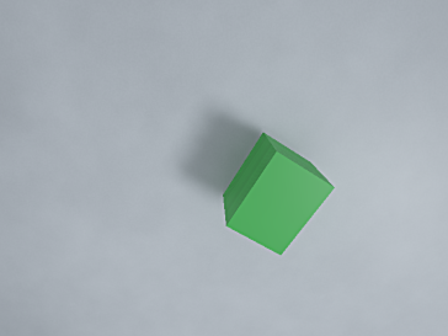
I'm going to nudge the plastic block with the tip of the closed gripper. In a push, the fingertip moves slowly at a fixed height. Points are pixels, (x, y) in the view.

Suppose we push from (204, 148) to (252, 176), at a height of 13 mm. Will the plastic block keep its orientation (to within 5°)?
Yes.
